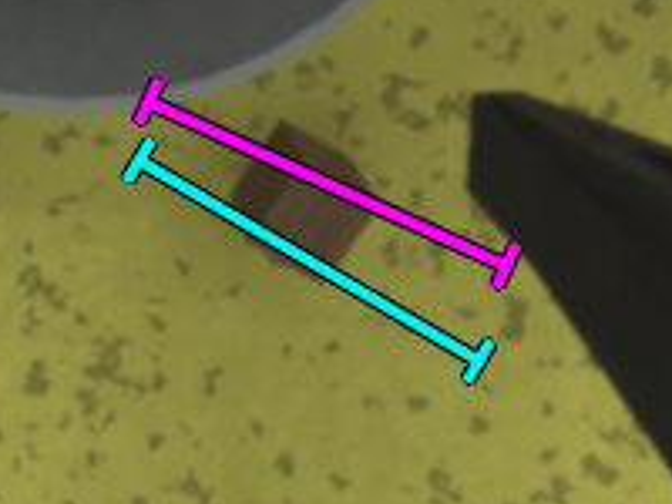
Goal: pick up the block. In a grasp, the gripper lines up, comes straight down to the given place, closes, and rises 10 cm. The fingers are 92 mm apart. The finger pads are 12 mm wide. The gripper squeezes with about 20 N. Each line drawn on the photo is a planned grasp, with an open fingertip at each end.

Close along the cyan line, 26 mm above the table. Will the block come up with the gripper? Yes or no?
No
